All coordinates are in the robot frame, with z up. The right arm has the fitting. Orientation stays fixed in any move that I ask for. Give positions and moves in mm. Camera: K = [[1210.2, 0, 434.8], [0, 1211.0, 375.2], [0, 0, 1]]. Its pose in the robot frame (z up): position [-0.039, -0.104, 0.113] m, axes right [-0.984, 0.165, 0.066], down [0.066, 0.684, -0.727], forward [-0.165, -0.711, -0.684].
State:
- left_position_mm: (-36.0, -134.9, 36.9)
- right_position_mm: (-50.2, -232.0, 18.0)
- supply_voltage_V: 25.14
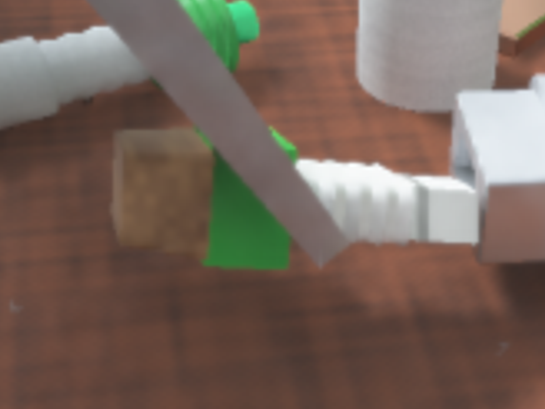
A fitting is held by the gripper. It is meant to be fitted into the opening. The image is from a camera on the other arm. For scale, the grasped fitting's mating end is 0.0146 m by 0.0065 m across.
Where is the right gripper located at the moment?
(-50.2, -232.0, 18.0)
